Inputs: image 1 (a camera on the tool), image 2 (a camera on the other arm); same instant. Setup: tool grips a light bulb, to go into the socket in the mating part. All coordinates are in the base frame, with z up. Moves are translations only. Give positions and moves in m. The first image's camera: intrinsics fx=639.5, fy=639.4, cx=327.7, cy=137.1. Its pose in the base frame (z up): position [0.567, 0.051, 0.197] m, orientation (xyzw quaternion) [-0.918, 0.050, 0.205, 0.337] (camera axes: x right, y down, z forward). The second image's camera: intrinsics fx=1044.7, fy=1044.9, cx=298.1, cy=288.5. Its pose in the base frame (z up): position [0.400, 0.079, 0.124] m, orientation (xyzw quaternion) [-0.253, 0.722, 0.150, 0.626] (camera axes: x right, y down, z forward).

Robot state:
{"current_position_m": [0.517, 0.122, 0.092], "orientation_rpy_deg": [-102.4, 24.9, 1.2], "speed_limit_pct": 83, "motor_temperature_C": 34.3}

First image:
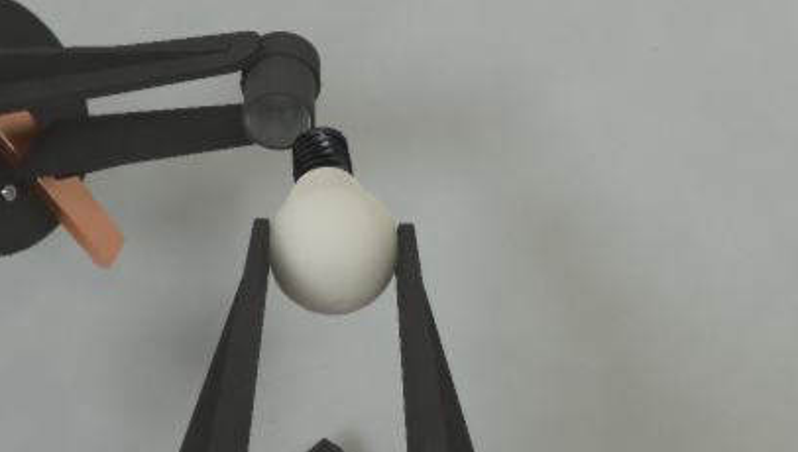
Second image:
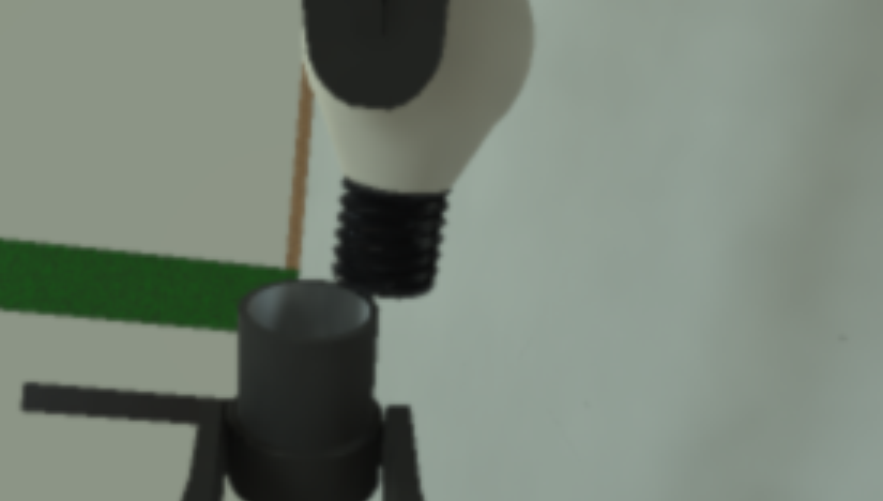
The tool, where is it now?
[0.517, 0.122, 0.092]

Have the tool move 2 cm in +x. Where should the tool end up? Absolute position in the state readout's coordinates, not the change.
[0.537, 0.122, 0.092]

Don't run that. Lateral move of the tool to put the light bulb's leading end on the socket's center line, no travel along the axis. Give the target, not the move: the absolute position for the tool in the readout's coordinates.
[0.511, 0.123, 0.102]
